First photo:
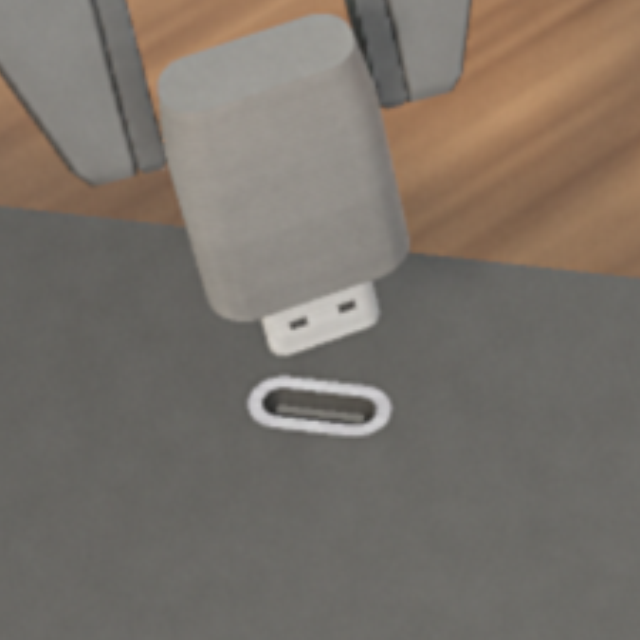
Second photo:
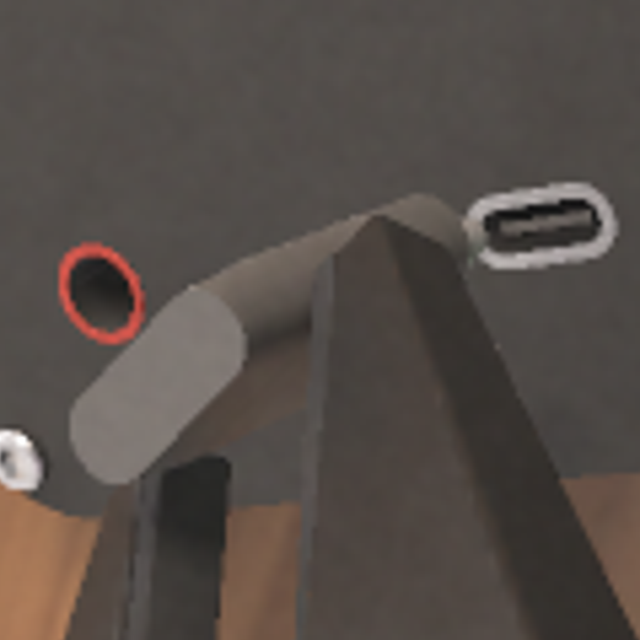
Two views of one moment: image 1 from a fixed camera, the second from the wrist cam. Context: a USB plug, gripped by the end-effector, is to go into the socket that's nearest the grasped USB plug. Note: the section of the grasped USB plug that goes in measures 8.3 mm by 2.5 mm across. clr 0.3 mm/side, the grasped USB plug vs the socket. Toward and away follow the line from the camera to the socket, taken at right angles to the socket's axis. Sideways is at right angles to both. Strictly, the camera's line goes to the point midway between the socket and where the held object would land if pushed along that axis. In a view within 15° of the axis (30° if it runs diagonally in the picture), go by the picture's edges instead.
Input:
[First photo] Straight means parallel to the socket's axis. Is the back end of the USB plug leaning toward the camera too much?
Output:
Yes

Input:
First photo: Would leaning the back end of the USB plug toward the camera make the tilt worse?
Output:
Yes

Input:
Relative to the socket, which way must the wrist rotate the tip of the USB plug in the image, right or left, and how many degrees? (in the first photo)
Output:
Left, 5 degrees

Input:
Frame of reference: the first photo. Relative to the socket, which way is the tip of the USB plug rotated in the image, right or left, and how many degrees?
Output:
Right, 5 degrees

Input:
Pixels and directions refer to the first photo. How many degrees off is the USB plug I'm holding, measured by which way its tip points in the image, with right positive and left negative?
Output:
5°

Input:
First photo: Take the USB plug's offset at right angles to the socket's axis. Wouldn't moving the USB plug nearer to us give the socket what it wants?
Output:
No

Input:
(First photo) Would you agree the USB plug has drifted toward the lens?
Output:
Yes

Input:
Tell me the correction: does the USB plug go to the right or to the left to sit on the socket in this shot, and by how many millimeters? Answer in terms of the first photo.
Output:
To the left, 1.1 millimeters

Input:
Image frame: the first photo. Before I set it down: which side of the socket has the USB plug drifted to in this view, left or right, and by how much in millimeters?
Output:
Right, 1.1 millimeters

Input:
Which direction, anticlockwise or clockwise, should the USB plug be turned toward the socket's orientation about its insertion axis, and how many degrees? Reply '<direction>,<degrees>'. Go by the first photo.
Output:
clockwise,30

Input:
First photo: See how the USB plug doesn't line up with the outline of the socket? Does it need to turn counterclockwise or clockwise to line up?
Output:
clockwise

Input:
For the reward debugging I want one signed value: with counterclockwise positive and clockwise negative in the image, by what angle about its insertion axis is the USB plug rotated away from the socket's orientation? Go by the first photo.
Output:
30°
